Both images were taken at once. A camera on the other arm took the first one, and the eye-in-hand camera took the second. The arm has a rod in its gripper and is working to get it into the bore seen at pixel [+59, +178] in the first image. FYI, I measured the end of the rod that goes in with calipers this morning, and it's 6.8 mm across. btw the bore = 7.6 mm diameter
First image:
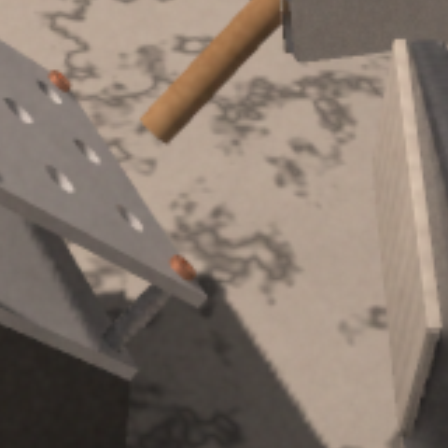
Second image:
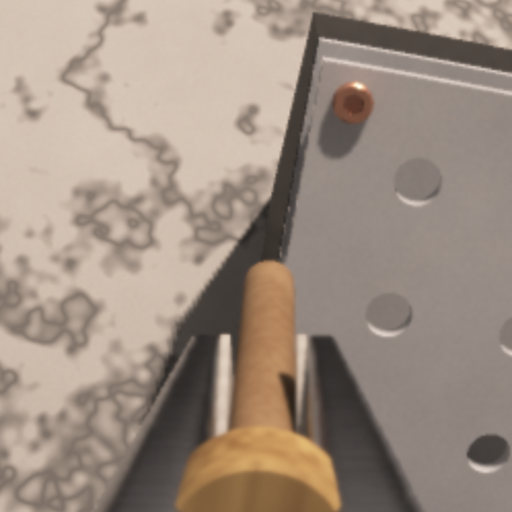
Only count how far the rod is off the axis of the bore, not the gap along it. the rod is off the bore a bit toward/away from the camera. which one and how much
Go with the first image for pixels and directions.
toward, 23 mm
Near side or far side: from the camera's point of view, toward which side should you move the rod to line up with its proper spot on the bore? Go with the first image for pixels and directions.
Far side
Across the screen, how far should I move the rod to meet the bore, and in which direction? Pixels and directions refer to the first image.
7 mm to the left
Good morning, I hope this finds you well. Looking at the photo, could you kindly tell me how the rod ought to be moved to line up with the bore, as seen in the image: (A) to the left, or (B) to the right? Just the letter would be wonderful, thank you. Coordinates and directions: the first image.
A
